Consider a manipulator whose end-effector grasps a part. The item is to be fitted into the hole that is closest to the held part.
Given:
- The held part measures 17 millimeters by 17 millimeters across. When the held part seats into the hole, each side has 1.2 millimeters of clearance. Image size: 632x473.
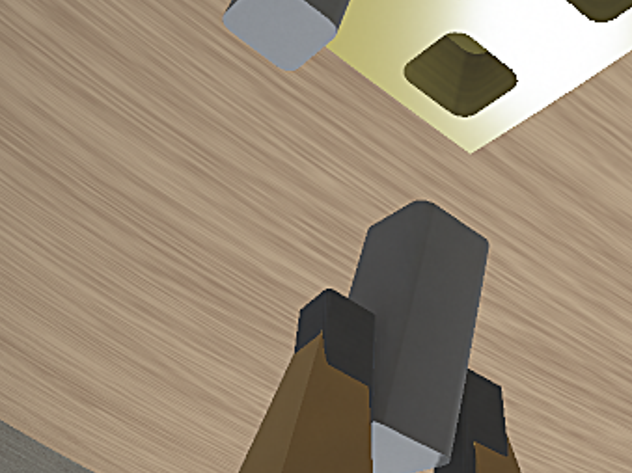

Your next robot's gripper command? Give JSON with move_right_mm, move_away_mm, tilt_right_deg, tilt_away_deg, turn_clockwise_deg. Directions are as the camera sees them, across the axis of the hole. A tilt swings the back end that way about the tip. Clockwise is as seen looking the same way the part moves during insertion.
{"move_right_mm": -0.8, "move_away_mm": -0.3, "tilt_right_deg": 0, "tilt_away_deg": 0, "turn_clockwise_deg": 0}

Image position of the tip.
[427, 238]

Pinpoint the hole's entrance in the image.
[460, 76]

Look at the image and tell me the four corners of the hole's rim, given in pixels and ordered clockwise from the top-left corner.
[395, 71], [456, 25], [526, 80], [463, 122]

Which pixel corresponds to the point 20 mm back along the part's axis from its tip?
[405, 334]

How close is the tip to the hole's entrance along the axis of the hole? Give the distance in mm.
41.9 mm
